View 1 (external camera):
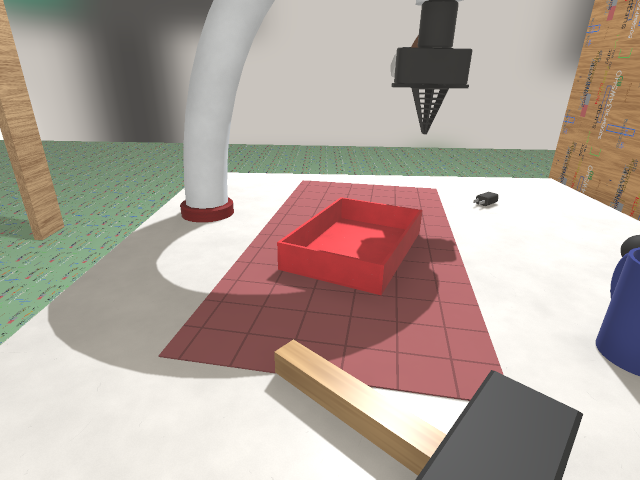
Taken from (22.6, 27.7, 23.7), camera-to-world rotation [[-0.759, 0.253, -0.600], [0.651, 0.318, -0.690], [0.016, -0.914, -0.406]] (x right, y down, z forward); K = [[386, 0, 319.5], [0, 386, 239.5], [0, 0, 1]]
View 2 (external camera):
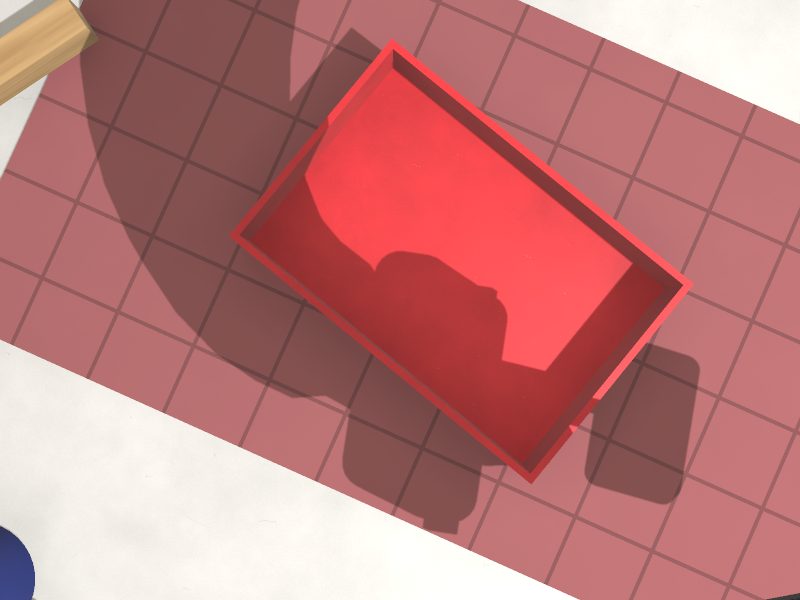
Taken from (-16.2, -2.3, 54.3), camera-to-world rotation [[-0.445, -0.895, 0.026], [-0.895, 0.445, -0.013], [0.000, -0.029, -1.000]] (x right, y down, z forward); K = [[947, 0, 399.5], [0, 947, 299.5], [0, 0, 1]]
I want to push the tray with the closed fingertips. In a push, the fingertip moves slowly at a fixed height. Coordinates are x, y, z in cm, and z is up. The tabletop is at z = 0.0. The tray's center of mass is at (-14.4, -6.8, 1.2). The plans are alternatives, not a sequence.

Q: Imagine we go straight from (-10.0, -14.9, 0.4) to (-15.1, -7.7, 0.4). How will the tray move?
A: It slides, and turns clockwise by about 5° (seen from above).

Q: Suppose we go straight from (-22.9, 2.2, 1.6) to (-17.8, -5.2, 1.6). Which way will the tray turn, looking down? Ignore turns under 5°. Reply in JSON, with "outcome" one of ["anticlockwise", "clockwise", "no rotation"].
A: {"outcome": "anticlockwise"}

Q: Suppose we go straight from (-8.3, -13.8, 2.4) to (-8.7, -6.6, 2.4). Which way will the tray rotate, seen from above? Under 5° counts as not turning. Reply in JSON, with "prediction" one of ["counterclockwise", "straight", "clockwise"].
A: {"prediction": "counterclockwise"}

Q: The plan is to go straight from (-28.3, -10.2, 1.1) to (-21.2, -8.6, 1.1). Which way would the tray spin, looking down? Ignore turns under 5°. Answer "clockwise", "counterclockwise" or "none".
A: none
